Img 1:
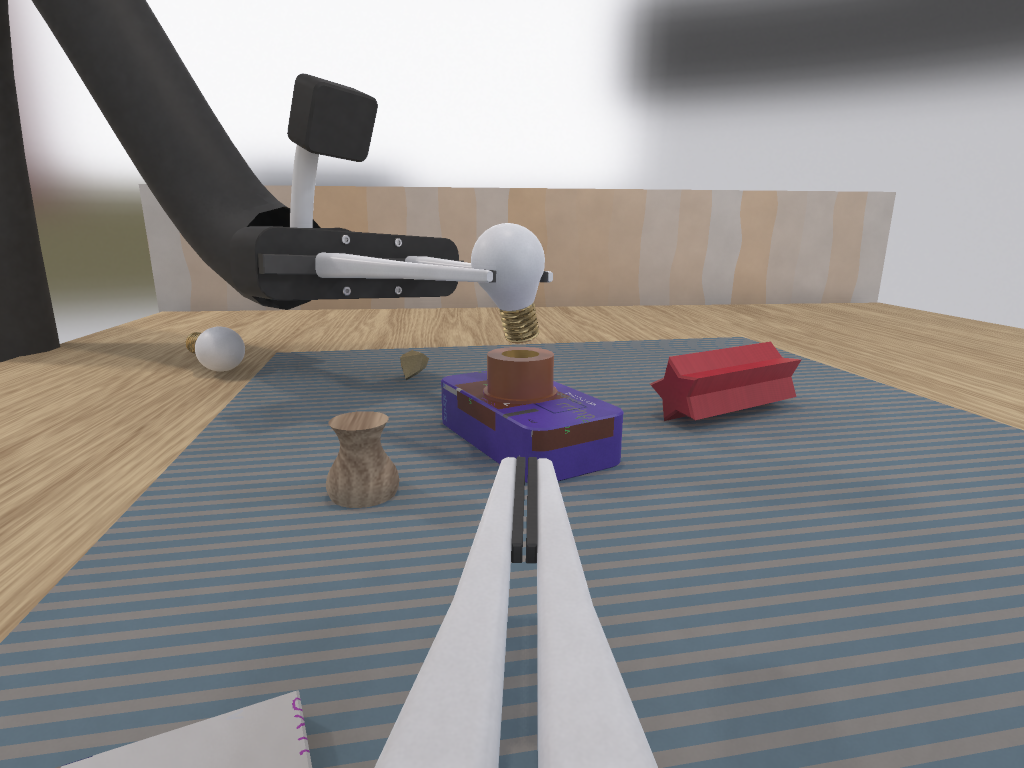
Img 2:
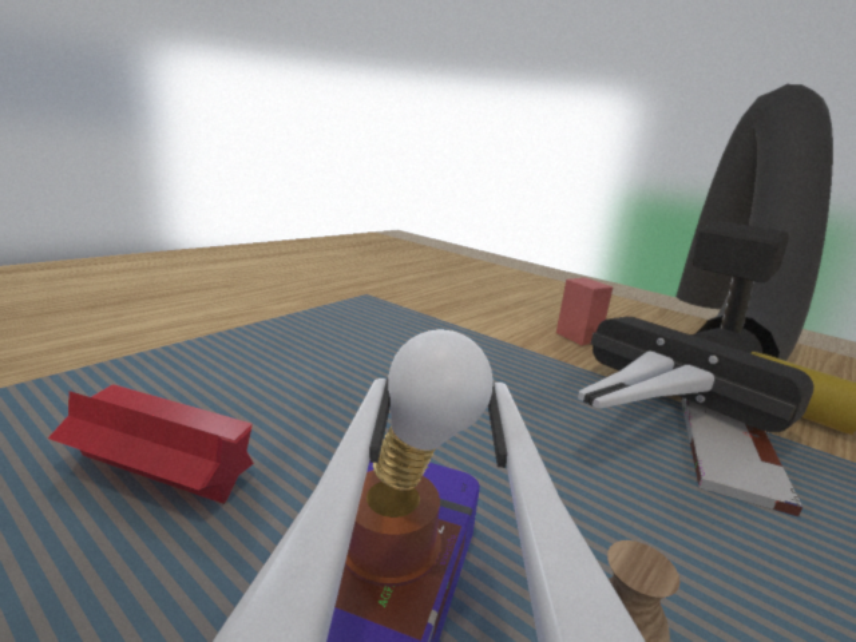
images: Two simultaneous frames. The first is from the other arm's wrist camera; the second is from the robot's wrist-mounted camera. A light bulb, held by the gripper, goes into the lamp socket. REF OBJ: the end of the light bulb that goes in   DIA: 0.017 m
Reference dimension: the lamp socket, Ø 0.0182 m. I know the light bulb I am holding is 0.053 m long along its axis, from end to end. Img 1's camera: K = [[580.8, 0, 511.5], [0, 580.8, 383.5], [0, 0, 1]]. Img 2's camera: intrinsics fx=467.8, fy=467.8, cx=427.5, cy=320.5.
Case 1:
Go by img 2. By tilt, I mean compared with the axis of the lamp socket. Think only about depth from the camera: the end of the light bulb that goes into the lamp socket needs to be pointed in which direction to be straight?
Away from the camera
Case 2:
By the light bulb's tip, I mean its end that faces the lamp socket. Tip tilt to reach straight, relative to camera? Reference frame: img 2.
2.0° away from the camera.
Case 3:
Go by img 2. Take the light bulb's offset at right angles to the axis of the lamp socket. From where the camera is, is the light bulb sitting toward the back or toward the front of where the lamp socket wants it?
back
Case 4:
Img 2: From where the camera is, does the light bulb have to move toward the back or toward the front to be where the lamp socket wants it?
front
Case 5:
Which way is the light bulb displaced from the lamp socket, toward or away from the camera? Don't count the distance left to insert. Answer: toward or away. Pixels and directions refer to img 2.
away
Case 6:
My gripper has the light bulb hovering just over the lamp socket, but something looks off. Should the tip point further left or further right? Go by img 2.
Further right.
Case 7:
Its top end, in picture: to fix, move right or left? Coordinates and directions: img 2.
left
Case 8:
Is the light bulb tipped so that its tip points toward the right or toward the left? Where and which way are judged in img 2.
Its tip points toward the left.
